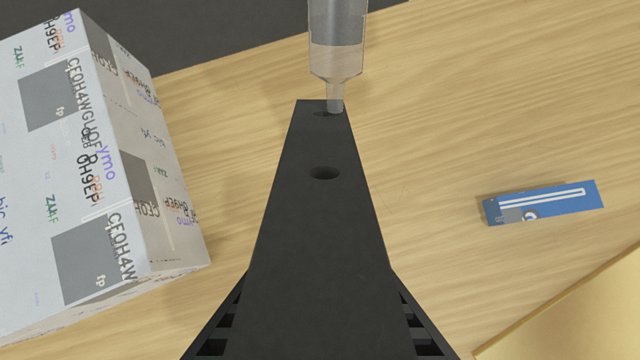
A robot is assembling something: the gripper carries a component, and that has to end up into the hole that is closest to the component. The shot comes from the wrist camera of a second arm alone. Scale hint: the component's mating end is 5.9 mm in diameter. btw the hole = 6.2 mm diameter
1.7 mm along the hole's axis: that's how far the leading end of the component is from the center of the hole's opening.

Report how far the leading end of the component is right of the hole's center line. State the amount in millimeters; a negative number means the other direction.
3.9

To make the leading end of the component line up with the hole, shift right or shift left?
left

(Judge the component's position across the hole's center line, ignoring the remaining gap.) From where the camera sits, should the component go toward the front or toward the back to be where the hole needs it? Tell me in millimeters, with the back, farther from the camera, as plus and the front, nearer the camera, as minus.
+2.6 mm

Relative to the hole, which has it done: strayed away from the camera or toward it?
toward

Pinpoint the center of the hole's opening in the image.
(322, 113)

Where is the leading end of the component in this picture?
(334, 110)

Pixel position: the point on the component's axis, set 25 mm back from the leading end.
(337, 20)

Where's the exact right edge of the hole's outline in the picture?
(332, 114)

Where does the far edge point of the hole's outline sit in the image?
(322, 111)

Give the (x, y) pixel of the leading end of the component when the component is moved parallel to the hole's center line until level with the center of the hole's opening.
(334, 116)

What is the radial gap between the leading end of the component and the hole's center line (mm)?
4.6 mm
